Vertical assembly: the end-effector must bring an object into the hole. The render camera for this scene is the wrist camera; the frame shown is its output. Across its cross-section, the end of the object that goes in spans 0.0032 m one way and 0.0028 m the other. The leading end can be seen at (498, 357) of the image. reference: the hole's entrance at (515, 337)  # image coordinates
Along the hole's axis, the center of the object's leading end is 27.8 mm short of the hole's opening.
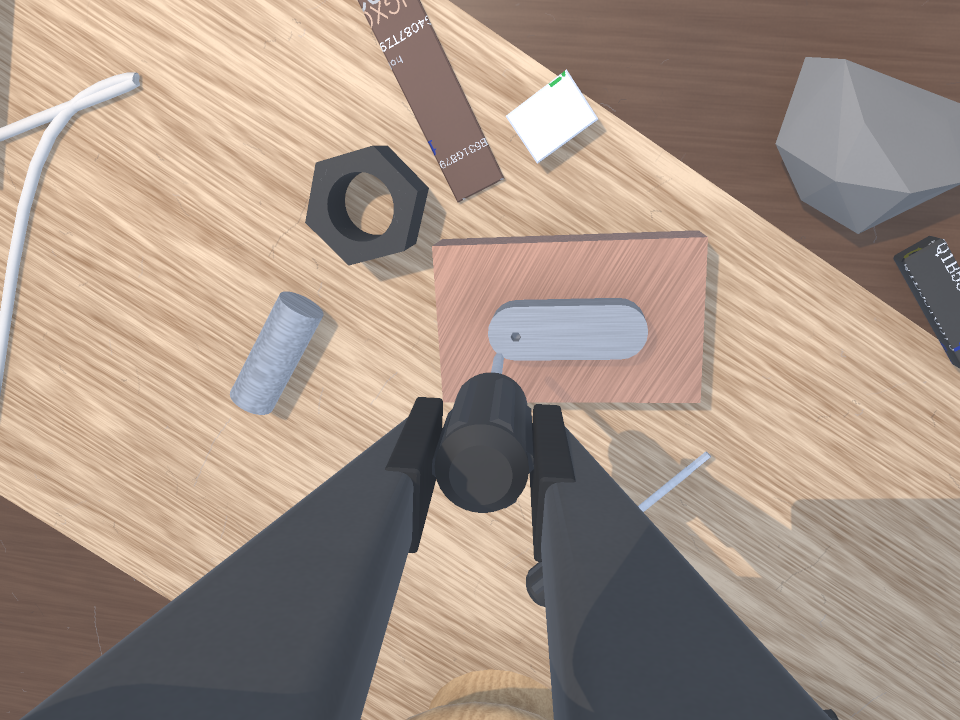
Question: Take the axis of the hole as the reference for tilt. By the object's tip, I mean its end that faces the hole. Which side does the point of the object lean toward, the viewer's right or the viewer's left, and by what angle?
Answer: The viewer's left, 3°
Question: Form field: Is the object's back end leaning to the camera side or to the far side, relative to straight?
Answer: The back end leans 6° to the camera side.
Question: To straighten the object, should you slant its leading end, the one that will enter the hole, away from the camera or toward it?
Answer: toward
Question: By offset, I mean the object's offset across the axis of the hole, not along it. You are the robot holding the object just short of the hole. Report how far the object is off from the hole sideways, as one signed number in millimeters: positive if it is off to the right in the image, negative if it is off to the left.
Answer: -3.1 mm
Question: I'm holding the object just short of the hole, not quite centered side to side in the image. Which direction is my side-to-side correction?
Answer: Rightward.
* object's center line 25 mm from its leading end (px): (495, 376)
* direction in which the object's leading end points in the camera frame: [0.06, -0.22, 0.97]
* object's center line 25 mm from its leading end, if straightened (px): (489, 383)
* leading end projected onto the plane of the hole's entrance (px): (507, 334)
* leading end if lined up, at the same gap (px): (508, 360)
